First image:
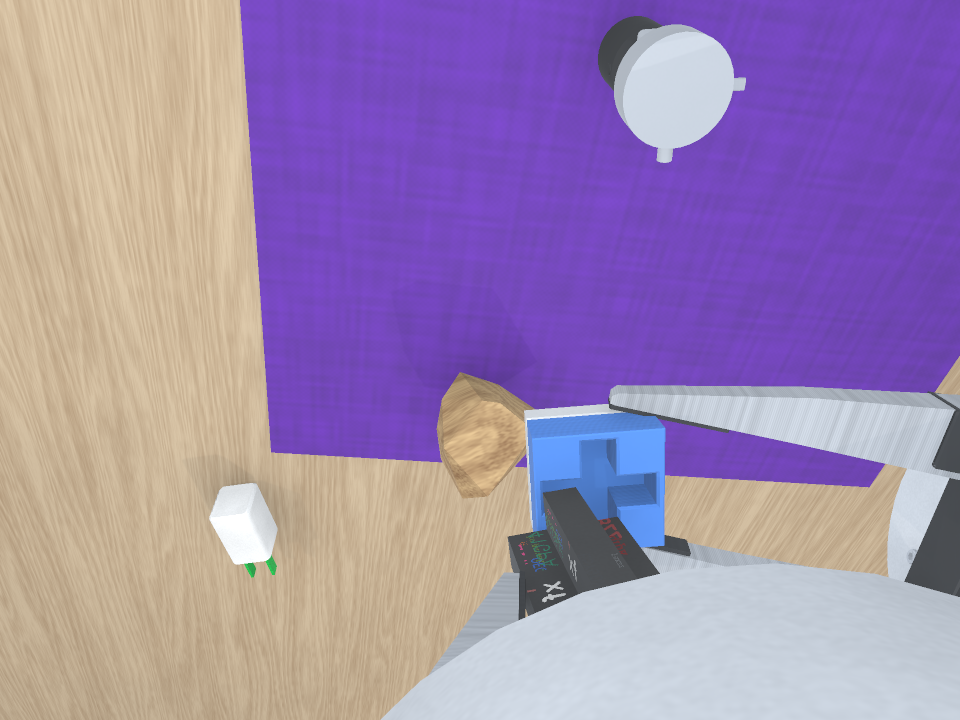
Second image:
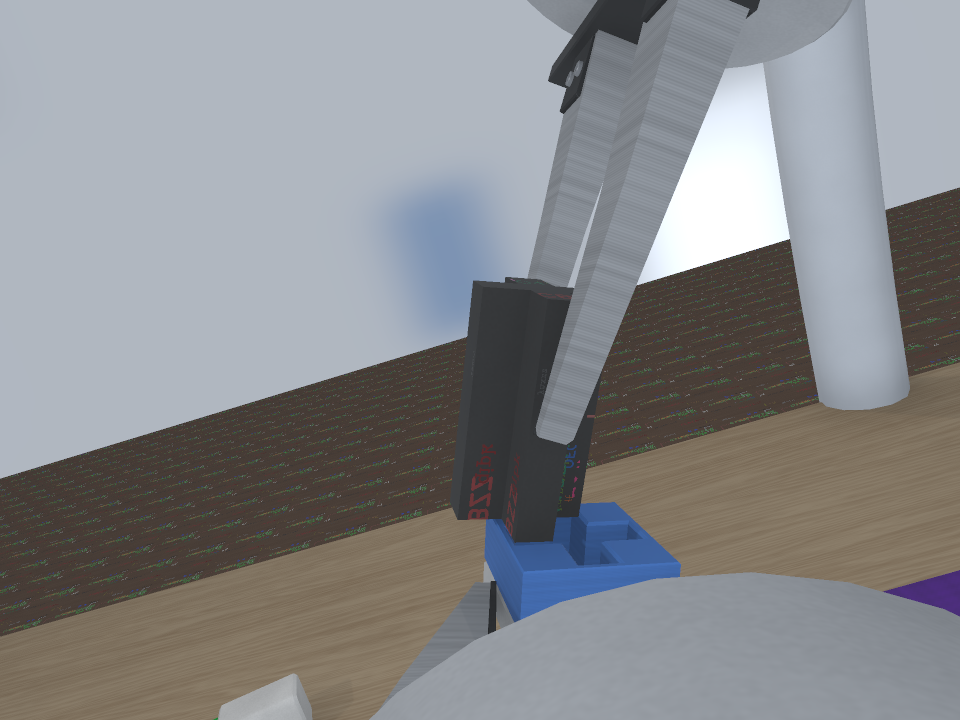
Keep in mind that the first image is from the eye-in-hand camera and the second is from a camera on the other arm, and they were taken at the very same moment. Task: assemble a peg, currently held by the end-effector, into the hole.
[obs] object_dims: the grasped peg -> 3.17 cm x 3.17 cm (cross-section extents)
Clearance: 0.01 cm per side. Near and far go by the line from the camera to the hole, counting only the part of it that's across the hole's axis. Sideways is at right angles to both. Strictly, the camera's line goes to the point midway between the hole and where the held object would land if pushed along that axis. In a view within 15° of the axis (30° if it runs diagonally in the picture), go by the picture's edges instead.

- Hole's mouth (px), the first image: (600, 494)
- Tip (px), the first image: (564, 541)
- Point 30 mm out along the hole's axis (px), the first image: (627, 554)
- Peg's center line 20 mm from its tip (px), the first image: (584, 580)
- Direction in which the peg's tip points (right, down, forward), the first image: [-0.13, -0.22, 0.97]
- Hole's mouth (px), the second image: (575, 532)
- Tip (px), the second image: (514, 509)
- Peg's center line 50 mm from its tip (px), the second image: (539, 317)
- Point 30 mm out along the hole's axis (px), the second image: (583, 412)
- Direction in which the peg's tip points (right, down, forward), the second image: [-0.11, 0.96, 0.25]
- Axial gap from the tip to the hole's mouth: 2.0 mm
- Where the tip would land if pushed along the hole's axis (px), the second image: (513, 516)
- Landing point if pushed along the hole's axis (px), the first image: (563, 537)

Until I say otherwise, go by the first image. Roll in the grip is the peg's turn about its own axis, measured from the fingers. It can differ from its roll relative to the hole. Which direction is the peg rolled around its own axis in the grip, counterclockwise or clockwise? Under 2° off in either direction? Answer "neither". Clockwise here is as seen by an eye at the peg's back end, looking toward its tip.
Counterclockwise

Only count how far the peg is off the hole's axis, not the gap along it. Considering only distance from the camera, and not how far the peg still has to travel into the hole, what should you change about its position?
Move it closer to the camera

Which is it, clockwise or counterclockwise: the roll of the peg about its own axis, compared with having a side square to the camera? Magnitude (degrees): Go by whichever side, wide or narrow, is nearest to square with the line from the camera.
Clockwise, 20°

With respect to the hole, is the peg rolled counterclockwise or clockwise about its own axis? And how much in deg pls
Counterclockwise, 3°

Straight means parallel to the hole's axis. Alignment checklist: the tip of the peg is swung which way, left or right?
left

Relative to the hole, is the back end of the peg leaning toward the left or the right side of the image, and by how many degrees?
Toward the right side, 6 degrees

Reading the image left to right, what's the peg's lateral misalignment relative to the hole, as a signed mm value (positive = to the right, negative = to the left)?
-13.9 mm
